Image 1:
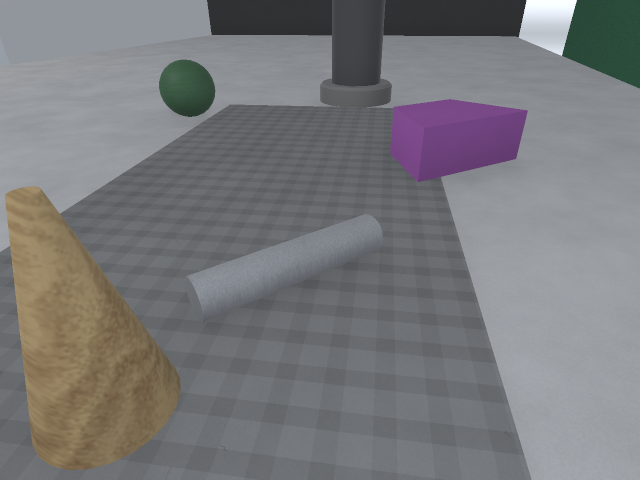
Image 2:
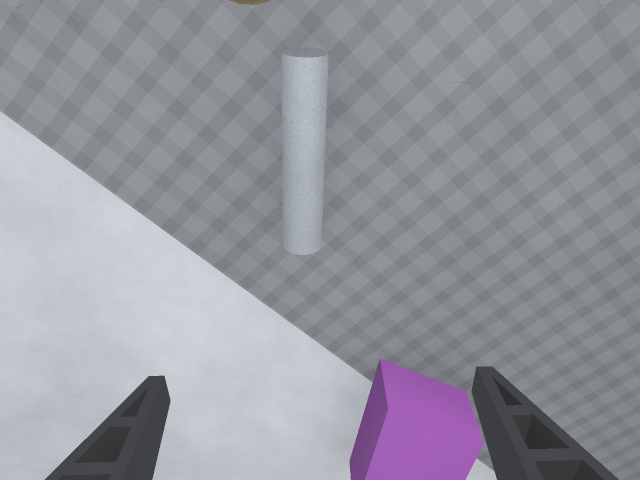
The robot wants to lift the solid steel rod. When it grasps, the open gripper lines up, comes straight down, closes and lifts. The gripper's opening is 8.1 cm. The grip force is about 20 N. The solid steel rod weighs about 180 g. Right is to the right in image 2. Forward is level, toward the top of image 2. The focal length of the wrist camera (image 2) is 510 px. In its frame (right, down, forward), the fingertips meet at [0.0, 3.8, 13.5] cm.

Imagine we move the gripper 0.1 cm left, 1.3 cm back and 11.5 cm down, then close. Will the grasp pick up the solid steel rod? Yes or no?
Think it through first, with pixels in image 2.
Open fingertips: [227, 219] and [399, 214]
Their height above the table: 0.6 cm
Way in: clear.
The fingers overlap it by 1.3 cm from their tips.
Width at the pads: 1.7 cm
Once gripped, the pads press on it head-on.
Weight: about 180 g
Center of mass: [303, 158], 3.1 cm horizontally from the middle of where it's gripped
The pads can hold that.
Answer: Yes
